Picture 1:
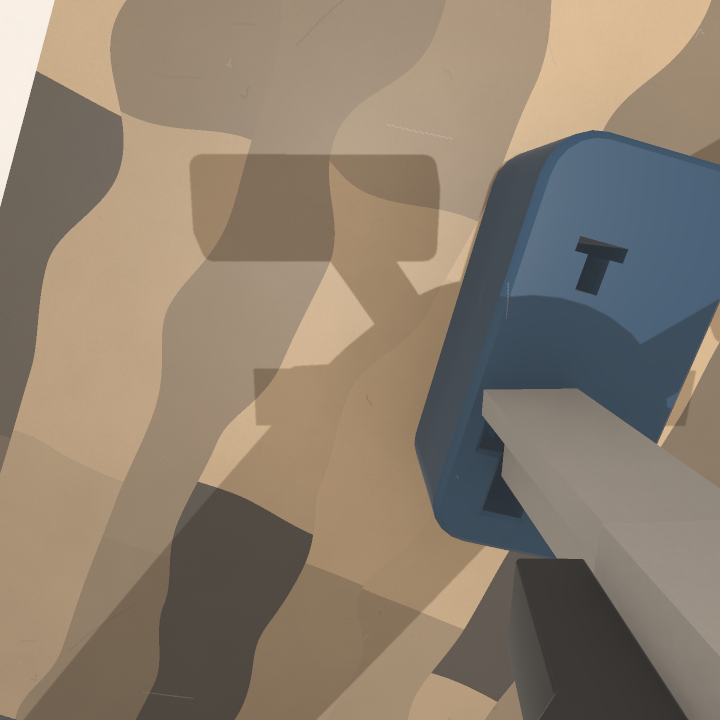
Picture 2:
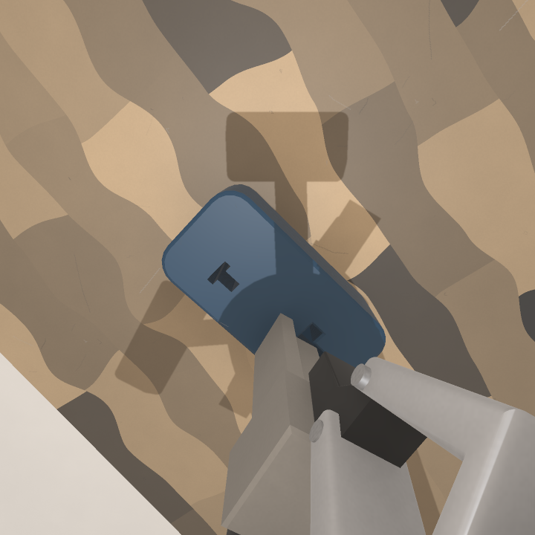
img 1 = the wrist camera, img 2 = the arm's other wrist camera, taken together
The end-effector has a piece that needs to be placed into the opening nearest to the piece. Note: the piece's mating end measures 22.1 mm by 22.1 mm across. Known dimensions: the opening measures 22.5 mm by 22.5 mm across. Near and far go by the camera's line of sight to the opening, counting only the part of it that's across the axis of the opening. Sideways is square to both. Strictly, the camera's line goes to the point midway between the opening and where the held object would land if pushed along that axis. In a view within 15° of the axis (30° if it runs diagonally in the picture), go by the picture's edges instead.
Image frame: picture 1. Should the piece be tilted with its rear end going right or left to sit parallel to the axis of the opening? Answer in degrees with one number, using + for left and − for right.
+2
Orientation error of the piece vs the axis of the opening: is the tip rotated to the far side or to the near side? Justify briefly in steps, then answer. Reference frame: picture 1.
If it were straight, the piece would be seen about 30° from end-on
It's seen about 32° from end-on
Its rear end leans 32 - 30 = 2° to the far side, so its tip points to the near side
Answer: near side
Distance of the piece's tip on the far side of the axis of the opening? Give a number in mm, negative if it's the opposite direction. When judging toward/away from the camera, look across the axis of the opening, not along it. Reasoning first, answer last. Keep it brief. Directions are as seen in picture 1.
Picture 1: tip at (524, 431), opening at (517, 477)
Picture 2: tip at (289, 344), opening at (311, 357)
Let g be the gap along the axis, d the offset away from picture 1's camera, and s the offset to the right in picture 1
s ≈ 7.8 mm
In picture 1 it looks -7.9 mm out along the axis: 0.55 g + 0.84 d - 0.04 s = -7.9
In picture 2 it looks -8.9 mm across the axis (right is positive): 1.0 d + 0.06 s = -8.9
Solving: g = 0.5 mm, d = -9.4 mm
Answer: -9.4
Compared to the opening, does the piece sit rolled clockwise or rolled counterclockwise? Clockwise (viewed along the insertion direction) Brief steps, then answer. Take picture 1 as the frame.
Across its tip, its midline runs from (482, 432) to (566, 431)
Matched to the opening, that would run from (484, 423) to (563, 440)
So it's rolled about 14° counterclockwise
Answer: counterclockwise
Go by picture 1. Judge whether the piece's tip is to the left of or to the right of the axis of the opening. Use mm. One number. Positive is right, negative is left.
+7.8
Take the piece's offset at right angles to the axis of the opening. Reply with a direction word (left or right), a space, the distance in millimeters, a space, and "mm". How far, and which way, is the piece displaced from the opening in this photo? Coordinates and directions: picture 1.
right 7.8 mm
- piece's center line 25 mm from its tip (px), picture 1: (573, 485)
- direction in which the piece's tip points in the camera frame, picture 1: [-0.07, -0.28, 0.96]
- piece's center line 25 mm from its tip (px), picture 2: (293, 373)
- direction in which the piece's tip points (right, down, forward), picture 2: [-0.01, -0.24, 0.97]
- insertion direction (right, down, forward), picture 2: [0.02, -0.27, 0.96]
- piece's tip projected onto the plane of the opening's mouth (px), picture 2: (289, 343)
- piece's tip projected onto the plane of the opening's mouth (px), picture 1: (523, 430)
